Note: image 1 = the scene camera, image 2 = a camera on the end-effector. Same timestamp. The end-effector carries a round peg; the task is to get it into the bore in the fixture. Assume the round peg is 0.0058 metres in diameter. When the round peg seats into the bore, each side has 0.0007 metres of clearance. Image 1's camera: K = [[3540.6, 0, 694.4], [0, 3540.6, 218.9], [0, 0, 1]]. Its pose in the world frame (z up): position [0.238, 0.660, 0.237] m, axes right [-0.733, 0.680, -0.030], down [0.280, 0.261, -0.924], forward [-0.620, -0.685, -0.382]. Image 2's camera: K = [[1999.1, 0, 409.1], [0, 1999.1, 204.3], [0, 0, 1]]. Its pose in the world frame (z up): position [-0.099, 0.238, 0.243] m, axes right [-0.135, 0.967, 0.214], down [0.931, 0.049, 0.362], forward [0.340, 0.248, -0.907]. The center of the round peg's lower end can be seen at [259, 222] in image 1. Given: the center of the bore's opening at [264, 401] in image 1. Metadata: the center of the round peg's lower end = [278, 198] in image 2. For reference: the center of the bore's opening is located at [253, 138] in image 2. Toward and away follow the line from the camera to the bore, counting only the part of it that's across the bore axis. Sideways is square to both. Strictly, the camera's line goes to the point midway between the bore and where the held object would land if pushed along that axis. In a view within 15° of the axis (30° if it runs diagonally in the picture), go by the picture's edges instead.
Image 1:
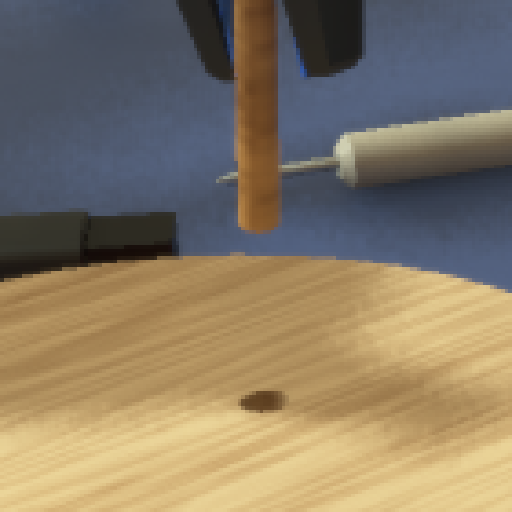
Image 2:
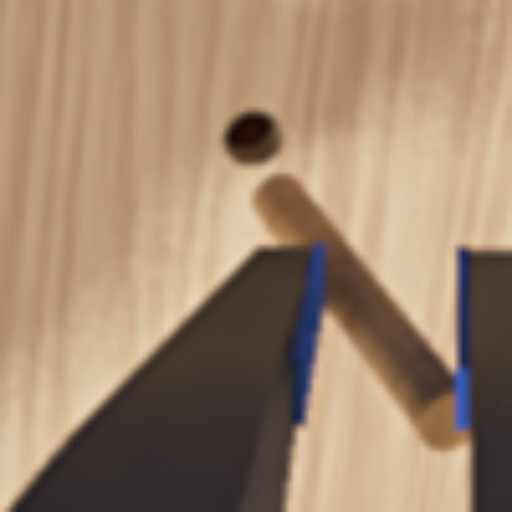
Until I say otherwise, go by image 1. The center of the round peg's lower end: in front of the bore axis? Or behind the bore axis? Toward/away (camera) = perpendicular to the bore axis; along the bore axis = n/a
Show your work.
Image 1: tip at [259, 222], bore at [264, 401]
Image 2: tip at [278, 198], bore at [253, 138]
Let g be the gap along the axis, d the offset away from image 1's camera, and s the offset to the right in image 1
s ≈ 1.3 mm
In image 1 it looks 25.2 mm out along the axis: 0.91 g + 0.42 d = 25.2
In image 2 it looks 6.8 mm out along the axis: 0.36 g - 0.83 d - 0.43 s = 6.8
Solving: g = 26.5 mm, d = 2.6 mm
So: Behind
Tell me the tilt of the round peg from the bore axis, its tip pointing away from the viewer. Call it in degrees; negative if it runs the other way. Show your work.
If it were straight, the round peg would be seen about 68° from end-on
It's seen about 58° from end-on
Its back end leans 68 - 58 = 10° toward the viewer, so its tip points away from the viewer
So: +10
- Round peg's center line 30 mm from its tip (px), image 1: [255, 35]
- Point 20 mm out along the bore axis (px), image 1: [254, 272]
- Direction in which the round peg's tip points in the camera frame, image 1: [-0.05, 0.85, 0.53]
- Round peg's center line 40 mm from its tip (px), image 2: [421, 384]
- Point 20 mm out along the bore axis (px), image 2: [279, 199]
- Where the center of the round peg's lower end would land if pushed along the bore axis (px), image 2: [243, 117]
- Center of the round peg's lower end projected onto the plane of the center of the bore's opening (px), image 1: [273, 392]
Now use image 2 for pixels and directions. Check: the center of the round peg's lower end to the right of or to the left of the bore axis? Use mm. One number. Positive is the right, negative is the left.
-0.1
